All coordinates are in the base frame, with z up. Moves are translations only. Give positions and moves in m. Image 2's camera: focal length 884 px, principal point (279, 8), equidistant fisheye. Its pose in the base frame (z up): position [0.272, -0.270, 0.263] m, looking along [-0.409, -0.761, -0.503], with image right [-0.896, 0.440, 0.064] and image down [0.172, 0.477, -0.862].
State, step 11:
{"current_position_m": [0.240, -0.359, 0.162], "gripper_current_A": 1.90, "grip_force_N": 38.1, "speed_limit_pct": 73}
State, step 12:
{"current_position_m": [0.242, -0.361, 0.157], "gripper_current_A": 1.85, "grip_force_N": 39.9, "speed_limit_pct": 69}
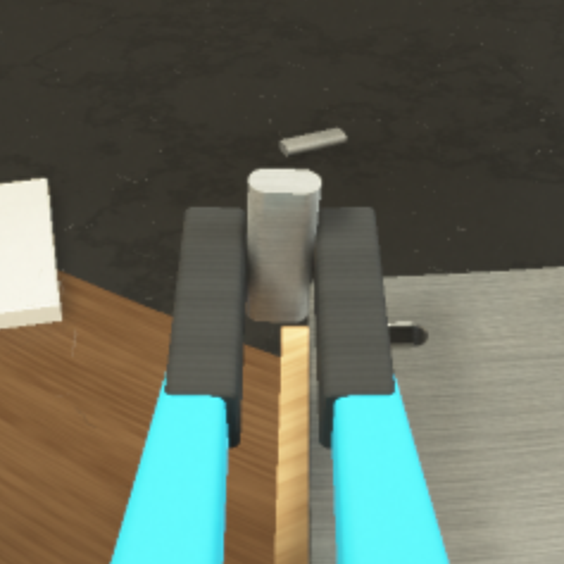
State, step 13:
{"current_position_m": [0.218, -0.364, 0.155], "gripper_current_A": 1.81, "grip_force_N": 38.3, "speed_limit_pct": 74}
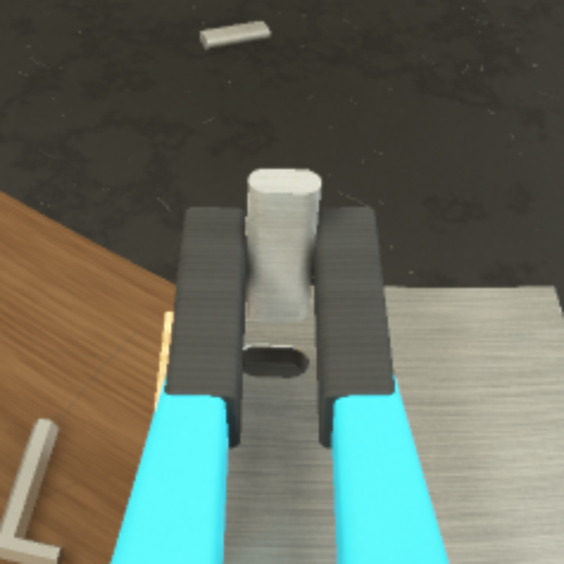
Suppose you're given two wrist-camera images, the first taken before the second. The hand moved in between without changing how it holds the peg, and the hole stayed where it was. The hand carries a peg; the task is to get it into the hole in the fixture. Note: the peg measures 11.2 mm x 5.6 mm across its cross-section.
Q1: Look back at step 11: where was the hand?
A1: [0.240, -0.359, 0.162]

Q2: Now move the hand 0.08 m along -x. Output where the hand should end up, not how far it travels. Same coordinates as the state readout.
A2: [0.138, -0.364, 0.155]
